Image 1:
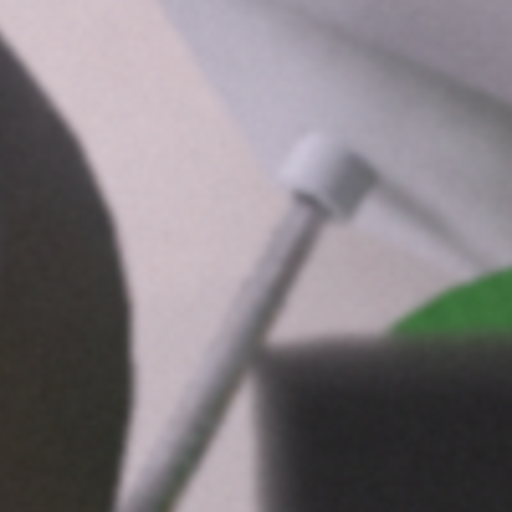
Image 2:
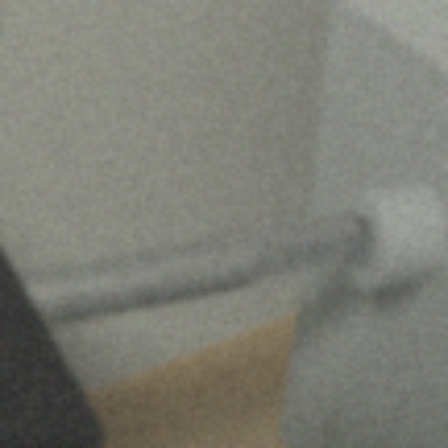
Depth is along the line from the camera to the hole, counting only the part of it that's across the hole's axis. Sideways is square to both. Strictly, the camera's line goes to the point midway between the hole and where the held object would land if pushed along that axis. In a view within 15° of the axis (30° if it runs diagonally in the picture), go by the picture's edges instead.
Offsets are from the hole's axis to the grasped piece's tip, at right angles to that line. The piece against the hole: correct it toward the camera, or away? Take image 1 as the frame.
toward the camera
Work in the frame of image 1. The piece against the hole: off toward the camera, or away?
away
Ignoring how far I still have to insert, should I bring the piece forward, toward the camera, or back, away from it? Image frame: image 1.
I should bring it forward.
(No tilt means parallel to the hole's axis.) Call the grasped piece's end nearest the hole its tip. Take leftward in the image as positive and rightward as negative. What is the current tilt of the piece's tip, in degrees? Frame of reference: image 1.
4.1°
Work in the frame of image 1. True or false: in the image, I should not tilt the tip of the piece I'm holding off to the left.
True
